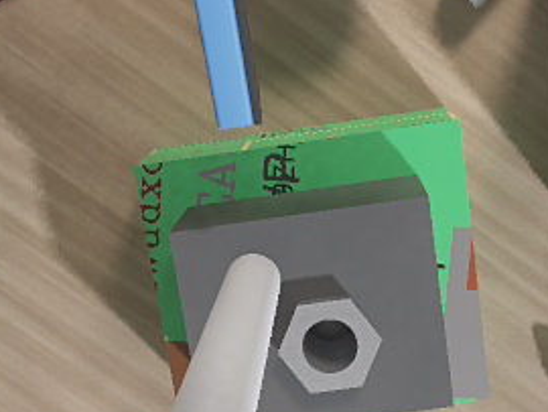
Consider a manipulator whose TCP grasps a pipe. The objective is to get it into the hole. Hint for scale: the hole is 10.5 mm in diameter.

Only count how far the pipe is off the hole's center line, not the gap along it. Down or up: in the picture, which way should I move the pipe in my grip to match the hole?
down
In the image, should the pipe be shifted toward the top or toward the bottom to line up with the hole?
Toward the bottom
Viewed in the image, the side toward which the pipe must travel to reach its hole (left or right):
Right
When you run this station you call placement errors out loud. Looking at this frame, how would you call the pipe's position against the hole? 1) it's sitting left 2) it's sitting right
1
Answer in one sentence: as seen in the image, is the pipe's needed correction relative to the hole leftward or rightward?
Its needed correction is rightward.
